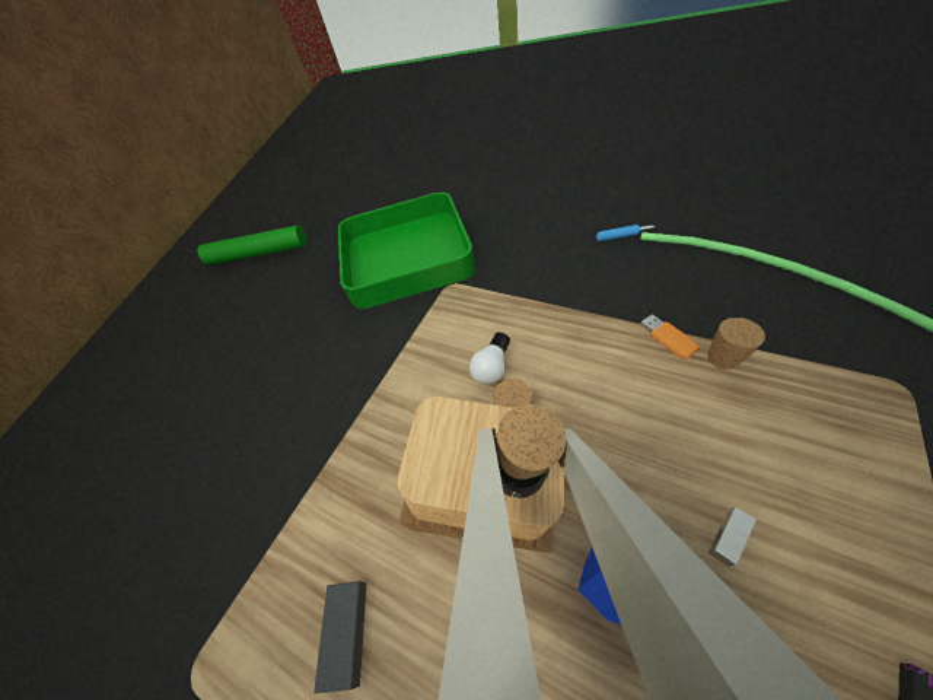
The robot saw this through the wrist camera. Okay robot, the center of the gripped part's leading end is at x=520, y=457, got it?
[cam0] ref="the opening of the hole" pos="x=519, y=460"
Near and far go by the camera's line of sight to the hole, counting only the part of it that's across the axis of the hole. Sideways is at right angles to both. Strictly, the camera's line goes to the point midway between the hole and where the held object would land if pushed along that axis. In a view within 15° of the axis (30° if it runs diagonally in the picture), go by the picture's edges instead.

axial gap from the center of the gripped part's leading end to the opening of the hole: 7.8 mm

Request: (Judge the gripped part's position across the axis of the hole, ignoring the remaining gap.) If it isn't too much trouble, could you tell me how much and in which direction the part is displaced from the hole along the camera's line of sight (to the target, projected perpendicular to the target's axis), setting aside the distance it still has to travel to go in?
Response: 1.1 mm toward the camera

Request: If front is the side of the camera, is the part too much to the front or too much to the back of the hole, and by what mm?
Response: Too much to the front, 1.1 mm.
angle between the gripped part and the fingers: 46 deg
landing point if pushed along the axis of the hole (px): x=518, y=462
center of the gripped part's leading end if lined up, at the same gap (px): x=521, y=455
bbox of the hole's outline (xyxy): [493, 435, 546, 487]

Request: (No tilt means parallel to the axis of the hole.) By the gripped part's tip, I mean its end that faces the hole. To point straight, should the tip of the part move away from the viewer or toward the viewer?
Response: toward
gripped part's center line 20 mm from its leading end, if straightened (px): x=526, y=440

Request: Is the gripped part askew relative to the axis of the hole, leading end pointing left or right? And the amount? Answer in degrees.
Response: 2 deg left
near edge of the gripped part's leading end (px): x=513, y=477
